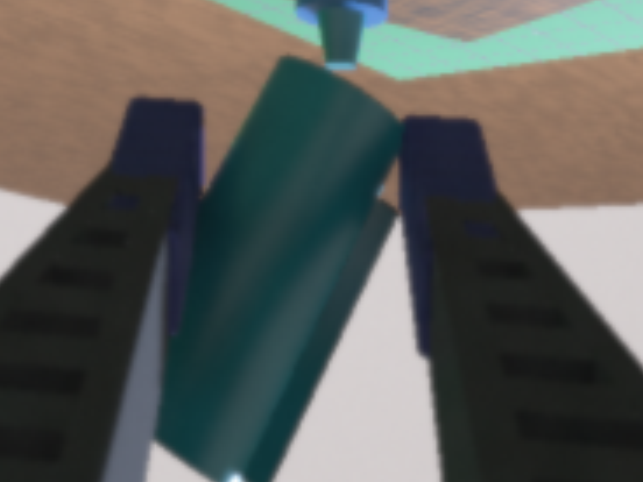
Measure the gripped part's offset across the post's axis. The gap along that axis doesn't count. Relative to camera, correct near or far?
Far
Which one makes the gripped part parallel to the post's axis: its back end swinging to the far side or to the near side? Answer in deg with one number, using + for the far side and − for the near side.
0
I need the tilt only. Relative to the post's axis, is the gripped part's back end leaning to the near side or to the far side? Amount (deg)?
0 degrees
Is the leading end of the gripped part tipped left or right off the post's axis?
right
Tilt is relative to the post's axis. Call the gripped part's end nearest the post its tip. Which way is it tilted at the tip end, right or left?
right
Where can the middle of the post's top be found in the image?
(340, 66)
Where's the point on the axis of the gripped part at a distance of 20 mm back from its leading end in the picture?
(247, 280)
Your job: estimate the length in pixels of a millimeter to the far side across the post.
2.5
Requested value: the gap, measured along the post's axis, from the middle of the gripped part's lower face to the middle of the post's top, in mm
3.8
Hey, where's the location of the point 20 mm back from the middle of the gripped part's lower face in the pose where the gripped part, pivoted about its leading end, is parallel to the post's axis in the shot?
(342, 314)
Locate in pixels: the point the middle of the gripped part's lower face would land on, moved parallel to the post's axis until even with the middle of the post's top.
(343, 58)
